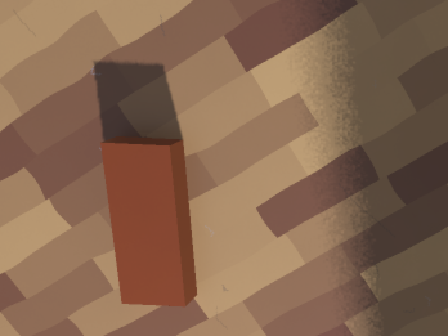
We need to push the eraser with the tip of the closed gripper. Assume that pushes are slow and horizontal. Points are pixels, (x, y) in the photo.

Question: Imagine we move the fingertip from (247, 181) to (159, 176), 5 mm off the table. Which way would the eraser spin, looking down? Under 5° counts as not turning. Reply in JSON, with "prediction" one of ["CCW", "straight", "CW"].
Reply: {"prediction": "CCW"}
